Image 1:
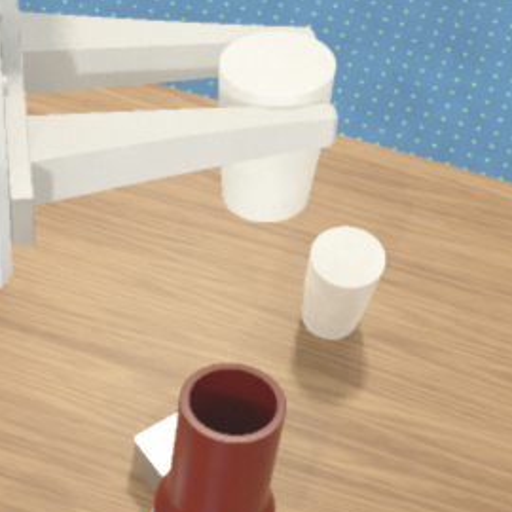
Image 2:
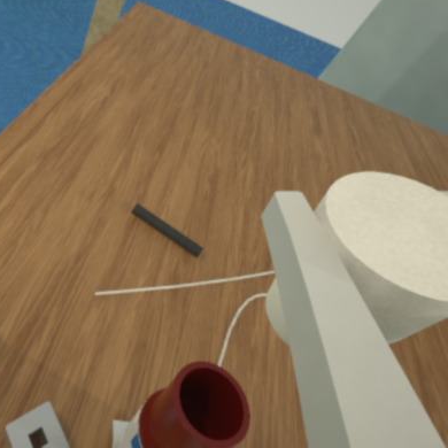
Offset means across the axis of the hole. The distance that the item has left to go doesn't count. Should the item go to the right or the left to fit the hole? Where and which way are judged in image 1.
It should go to the right.

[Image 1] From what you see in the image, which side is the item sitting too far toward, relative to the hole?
The left

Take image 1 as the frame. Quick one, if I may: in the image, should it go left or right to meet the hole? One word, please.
right

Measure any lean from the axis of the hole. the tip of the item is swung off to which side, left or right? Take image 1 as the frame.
right

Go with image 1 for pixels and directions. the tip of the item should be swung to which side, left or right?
left

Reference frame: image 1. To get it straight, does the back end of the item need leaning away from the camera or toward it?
Toward the camera

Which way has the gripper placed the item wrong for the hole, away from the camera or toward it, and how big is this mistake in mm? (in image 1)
Away from the camera, 1.4 mm.

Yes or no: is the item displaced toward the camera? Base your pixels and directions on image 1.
No

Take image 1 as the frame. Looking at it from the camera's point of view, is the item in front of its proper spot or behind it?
behind
